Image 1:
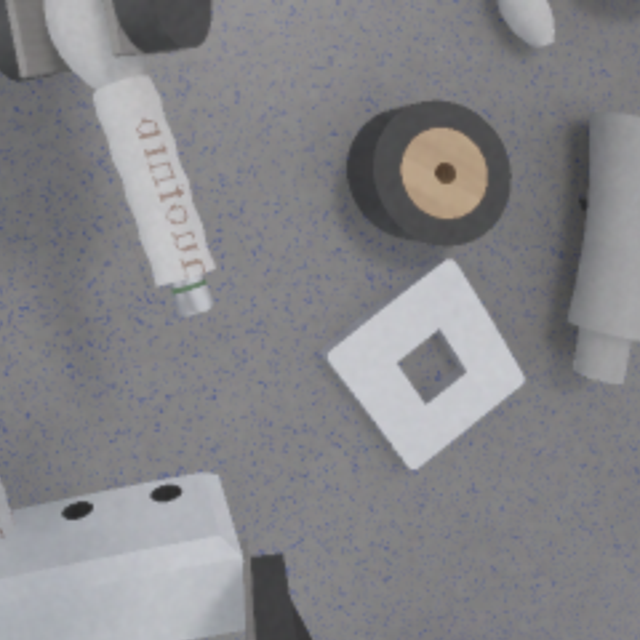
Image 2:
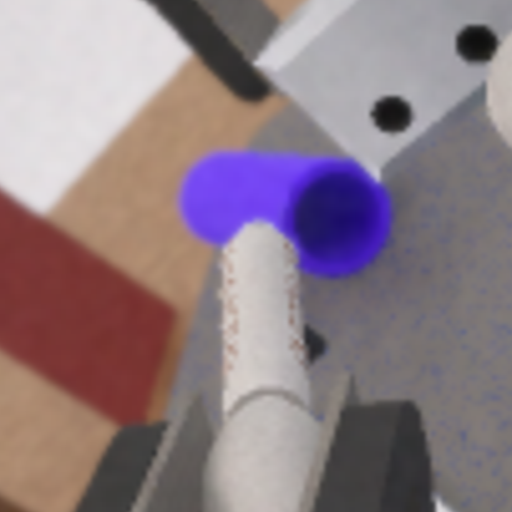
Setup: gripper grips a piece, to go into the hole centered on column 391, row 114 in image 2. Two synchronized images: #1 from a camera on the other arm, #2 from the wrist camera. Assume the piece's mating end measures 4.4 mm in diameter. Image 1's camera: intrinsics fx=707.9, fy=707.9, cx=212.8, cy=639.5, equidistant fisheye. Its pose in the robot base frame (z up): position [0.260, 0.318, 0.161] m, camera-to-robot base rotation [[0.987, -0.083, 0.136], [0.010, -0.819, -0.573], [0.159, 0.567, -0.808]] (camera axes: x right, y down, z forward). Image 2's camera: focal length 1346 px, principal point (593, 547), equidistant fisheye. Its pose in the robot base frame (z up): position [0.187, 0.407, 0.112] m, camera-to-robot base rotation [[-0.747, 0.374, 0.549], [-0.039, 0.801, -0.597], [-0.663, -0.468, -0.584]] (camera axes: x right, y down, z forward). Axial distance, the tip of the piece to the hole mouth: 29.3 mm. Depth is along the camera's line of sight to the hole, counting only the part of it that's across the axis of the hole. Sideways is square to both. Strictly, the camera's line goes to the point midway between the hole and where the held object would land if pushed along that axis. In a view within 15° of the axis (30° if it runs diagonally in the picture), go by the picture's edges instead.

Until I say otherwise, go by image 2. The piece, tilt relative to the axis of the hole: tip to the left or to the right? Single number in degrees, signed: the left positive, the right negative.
14

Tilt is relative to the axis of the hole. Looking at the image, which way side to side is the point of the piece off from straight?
Left

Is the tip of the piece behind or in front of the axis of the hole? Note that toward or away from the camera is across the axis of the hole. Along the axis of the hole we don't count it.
Behind

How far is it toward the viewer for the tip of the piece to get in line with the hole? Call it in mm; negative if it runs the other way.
5

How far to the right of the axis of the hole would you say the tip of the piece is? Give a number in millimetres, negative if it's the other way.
-8

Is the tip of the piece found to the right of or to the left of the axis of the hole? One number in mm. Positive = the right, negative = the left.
-8
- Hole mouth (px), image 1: (166, 493)
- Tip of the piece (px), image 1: (197, 311)
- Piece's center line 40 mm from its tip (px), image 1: (98, 21)
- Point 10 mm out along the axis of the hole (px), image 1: (155, 435)
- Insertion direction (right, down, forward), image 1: [0.12, 0.71, 0.70]
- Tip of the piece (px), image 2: (258, 237)
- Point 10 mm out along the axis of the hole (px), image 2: (378, 149)
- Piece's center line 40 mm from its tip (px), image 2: (274, 494)
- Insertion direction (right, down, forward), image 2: [0.02, -0.66, 0.75]
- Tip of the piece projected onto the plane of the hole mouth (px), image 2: (313, 123)
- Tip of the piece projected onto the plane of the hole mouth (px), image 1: (223, 503)

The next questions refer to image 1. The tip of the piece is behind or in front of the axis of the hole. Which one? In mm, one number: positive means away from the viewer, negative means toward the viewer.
-5

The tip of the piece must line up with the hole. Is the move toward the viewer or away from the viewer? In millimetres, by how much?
Away, 5 mm
